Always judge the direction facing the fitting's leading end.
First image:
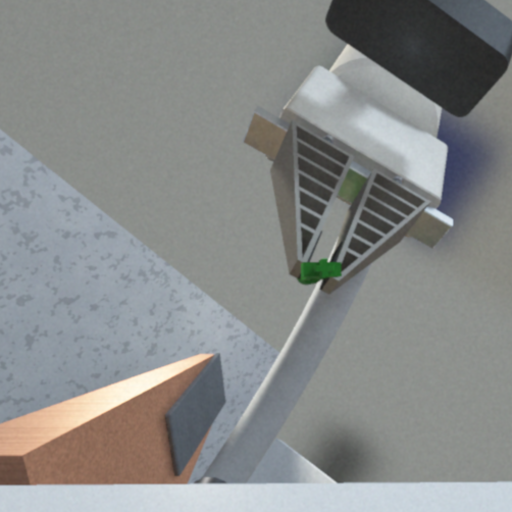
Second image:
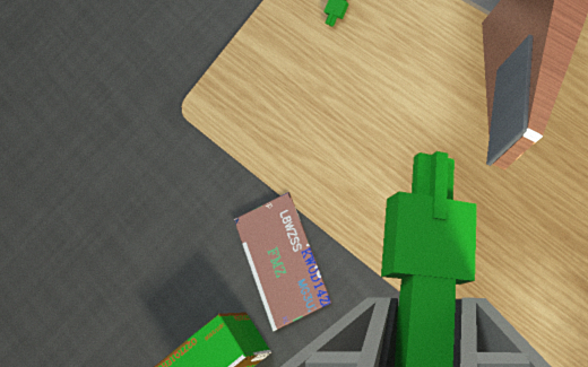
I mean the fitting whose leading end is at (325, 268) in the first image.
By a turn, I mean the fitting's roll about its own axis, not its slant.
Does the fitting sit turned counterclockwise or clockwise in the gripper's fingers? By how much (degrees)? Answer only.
counterclockwise, 28°
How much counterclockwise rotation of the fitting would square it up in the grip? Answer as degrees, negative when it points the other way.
-28
